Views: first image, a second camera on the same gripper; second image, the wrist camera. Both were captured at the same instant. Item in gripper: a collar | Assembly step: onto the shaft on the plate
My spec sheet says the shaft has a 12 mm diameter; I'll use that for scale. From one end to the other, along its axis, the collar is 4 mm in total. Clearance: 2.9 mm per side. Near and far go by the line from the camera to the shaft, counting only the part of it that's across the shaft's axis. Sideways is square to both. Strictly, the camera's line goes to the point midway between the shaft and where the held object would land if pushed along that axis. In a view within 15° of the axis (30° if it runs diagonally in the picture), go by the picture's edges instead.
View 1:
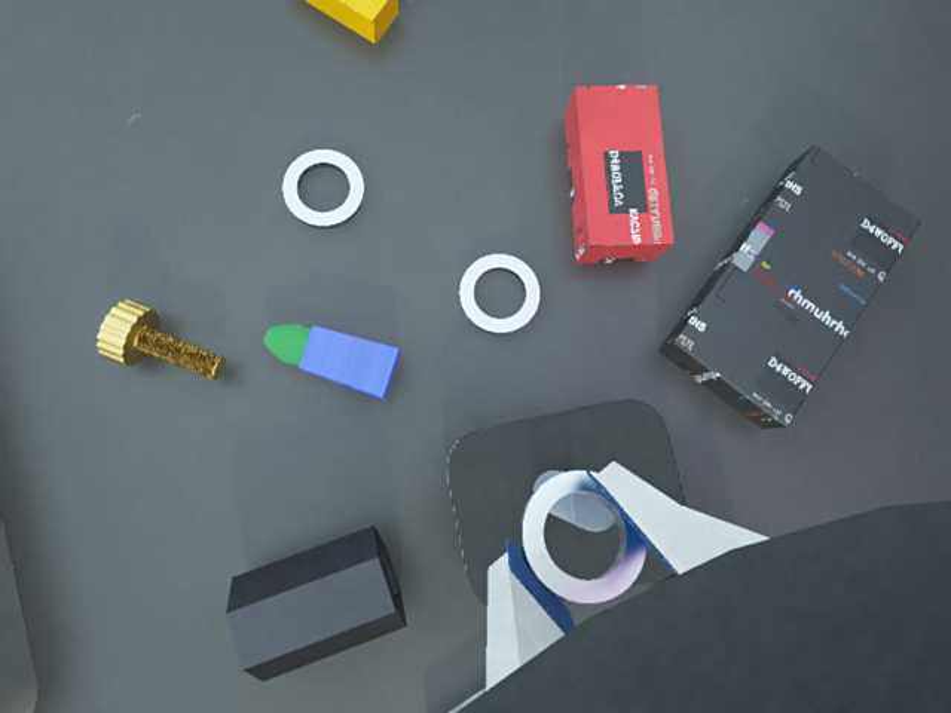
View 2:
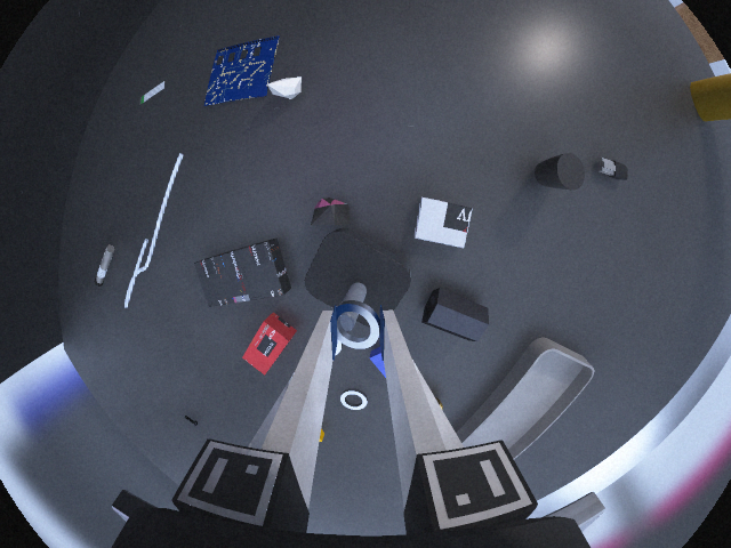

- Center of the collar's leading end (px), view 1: (579, 536)
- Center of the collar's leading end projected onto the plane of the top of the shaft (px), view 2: (357, 320)
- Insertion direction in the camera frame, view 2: [0.13, -0.28, 0.95]
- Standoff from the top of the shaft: 2.9 mm
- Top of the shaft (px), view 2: (343, 323)
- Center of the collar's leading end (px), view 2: (356, 323)
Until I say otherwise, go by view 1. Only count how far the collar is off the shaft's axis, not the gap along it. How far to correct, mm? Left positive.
-4.4 mm
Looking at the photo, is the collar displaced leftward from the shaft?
Yes
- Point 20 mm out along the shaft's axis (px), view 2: (333, 343)
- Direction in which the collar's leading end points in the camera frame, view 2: [0.32, -0.36, 0.88]
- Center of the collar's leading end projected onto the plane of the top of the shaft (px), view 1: (576, 534)
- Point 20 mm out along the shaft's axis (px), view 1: (622, 511)
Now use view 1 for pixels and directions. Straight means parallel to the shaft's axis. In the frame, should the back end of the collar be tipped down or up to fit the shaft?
down
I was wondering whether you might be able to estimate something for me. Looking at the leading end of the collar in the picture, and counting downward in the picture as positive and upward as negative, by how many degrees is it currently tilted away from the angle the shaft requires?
+11°
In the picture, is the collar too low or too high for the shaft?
It's too low in the picture.
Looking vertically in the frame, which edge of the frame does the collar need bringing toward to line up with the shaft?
The top edge
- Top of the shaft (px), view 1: (595, 503)
